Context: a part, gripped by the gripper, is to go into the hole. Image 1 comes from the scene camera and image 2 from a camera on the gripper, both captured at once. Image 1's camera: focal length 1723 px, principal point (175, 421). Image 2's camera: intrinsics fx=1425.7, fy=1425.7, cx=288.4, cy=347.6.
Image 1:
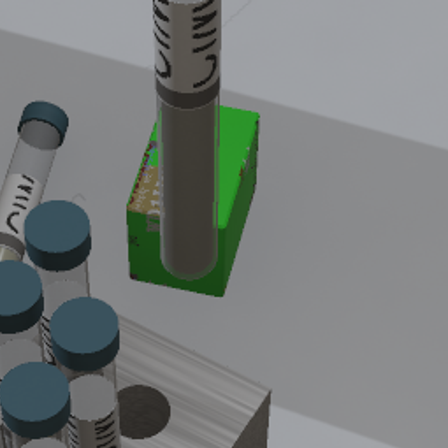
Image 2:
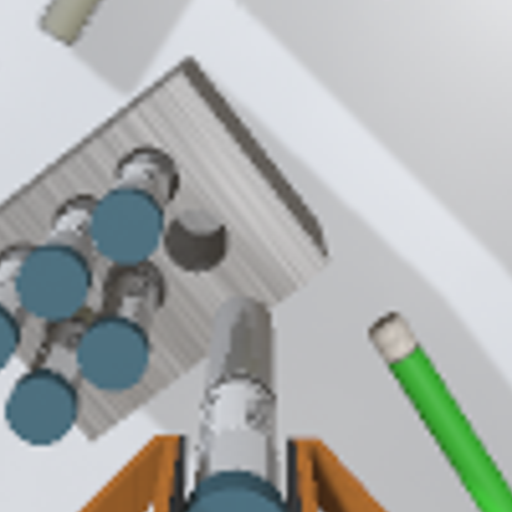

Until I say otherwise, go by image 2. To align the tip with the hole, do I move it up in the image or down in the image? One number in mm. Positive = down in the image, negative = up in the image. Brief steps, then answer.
Tip at (242, 323), hole at (196, 241)
Gap along the axis ≈ 53.6 mm
Pushed straight in, it lands at (243, 258)
Its miss has a component of 17.8 px down in the image
Scale that way ≈ 4.57 px/mm
Offset = 17.8 / 4.57 = 3.9 mm
Final answer: -3.9
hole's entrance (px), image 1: (138, 411)
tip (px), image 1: (189, 259)
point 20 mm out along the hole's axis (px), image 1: (136, 359)
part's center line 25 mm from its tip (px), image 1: (188, 173)
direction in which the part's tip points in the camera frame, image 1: [0.01, 0.53, 0.85]
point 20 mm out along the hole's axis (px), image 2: (192, 261)
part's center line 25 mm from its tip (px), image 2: (241, 363)
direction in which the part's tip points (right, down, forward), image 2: [-0.02, -0.28, 0.96]
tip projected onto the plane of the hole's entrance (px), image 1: (188, 411)
